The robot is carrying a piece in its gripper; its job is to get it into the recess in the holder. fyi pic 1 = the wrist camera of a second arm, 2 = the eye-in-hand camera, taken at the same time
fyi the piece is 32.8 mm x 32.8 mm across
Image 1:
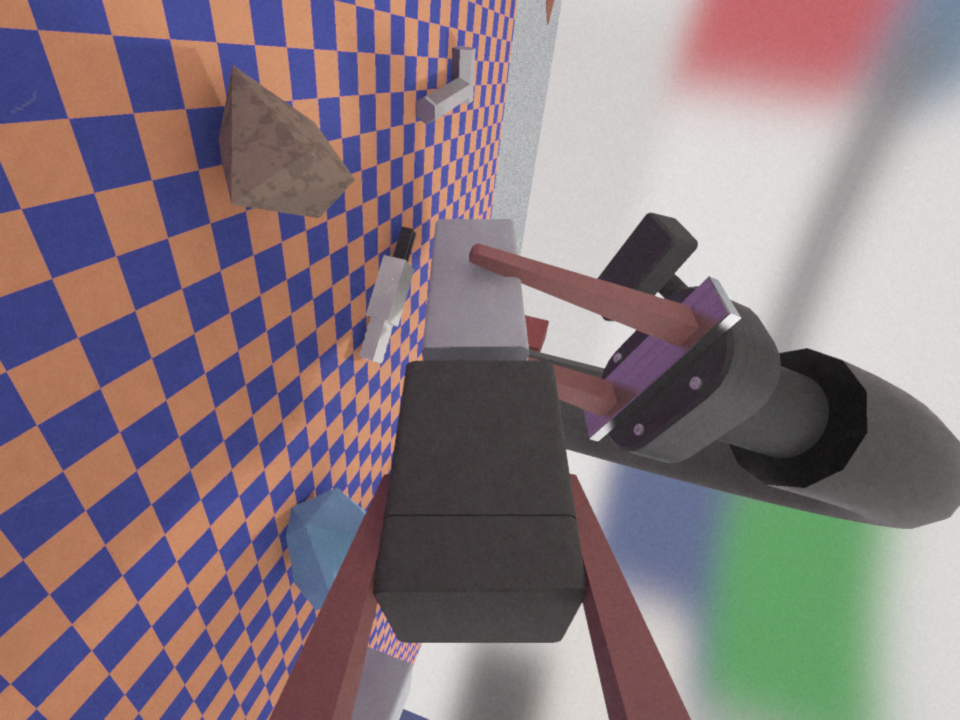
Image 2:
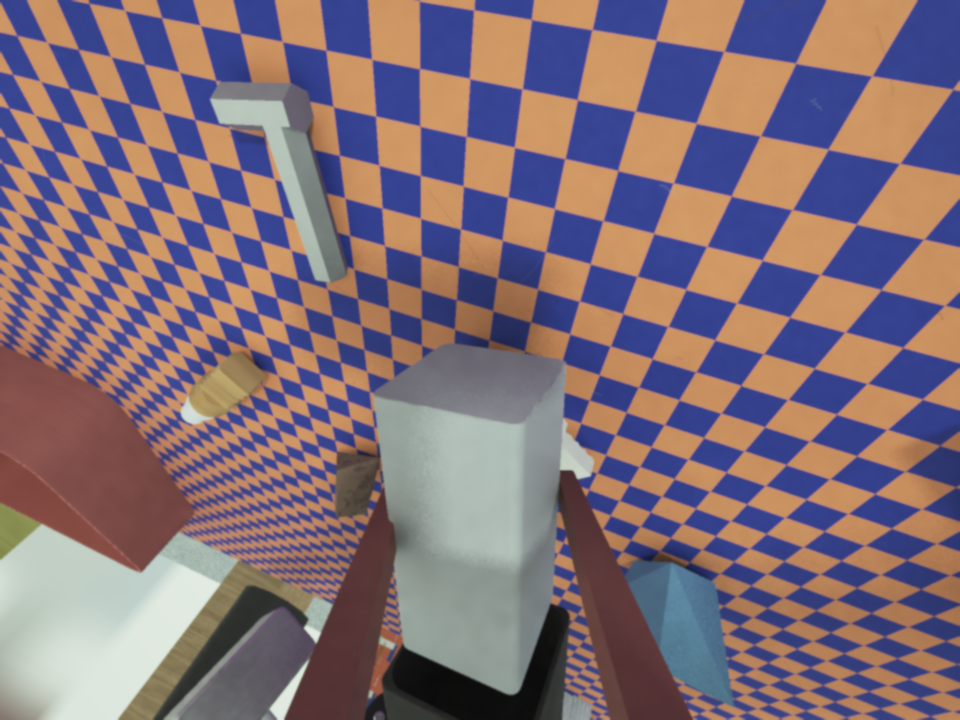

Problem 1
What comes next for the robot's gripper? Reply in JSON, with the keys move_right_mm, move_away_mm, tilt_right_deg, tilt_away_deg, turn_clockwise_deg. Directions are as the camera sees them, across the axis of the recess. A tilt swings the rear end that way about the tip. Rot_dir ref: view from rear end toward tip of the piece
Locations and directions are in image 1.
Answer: {"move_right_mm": 1.4, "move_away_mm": 0.3, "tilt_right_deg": 1, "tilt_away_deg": 0, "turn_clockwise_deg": 0}
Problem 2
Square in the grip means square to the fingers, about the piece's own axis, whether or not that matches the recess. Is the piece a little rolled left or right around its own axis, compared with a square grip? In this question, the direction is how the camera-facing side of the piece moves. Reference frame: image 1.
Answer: left
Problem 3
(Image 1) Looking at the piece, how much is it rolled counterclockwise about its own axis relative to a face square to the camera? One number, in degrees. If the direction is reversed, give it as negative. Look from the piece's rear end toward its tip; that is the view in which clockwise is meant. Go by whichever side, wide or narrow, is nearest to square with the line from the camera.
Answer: 0
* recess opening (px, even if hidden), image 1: (479, 405)
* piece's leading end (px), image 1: (475, 381)
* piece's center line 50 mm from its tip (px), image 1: (475, 287)
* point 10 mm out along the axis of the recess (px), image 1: (479, 381)
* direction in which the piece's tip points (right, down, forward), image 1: [0.01, 0.73, -0.68]
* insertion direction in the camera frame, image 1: [0.00, 0.73, -0.68]
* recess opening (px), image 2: (481, 644)
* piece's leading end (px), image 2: (481, 616)
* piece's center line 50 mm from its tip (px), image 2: (478, 468)
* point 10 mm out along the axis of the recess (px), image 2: (480, 620)
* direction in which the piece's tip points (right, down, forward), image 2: [0.02, 0.92, 0.39]
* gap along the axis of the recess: 9.5 mm
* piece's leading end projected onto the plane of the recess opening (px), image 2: (482, 639)
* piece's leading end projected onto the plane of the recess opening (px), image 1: (475, 405)
